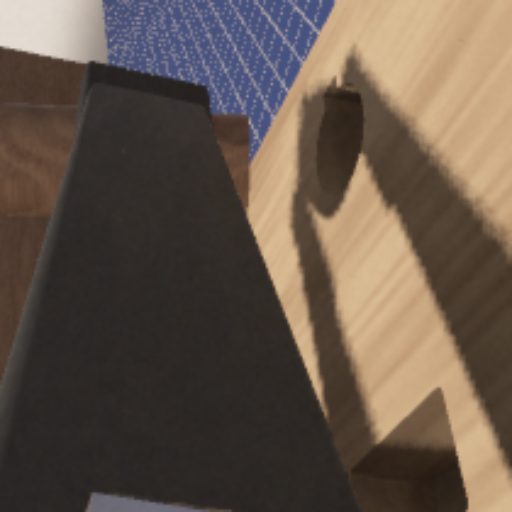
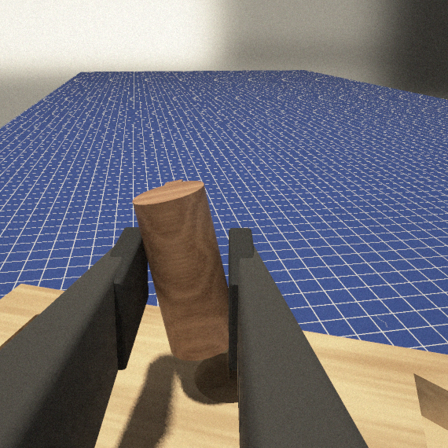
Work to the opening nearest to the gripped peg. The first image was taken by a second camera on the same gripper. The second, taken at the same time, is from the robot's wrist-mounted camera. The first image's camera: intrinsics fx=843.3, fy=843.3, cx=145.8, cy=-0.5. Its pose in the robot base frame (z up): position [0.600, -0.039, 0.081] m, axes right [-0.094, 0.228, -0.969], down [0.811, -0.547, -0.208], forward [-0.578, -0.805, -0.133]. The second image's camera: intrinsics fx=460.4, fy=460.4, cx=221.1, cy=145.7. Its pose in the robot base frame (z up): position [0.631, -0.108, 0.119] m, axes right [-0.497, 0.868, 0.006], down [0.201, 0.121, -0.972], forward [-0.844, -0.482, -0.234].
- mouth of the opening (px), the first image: [338, 139]
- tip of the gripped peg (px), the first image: [244, 170]
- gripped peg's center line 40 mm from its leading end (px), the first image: [7, 158]
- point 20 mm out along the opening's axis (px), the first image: [227, 117]
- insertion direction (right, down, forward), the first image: [0.97, 0.21, 0.13]
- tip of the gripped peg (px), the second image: [204, 338]
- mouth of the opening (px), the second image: [228, 376]
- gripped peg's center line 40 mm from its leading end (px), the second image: [169, 195]
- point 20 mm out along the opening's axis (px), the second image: [229, 313]
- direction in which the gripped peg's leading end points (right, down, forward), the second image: [0.22, 0.96, 0.15]
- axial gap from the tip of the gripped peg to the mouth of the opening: 15 mm
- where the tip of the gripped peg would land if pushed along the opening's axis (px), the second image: [204, 387]
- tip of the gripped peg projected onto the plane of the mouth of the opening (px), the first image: [331, 186]
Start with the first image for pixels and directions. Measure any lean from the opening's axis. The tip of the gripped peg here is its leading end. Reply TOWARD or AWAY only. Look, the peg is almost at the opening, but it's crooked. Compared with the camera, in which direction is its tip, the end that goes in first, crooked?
TOWARD
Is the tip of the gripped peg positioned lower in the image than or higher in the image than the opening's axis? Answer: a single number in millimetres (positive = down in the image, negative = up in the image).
8
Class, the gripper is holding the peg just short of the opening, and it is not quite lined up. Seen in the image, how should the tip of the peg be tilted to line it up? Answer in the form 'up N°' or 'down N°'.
down 8.2°
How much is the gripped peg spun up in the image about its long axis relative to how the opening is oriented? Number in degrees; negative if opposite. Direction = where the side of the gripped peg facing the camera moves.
14.7
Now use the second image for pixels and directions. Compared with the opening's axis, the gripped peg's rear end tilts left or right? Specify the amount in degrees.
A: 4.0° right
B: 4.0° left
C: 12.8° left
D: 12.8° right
C
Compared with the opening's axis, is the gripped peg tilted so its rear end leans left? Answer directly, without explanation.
yes
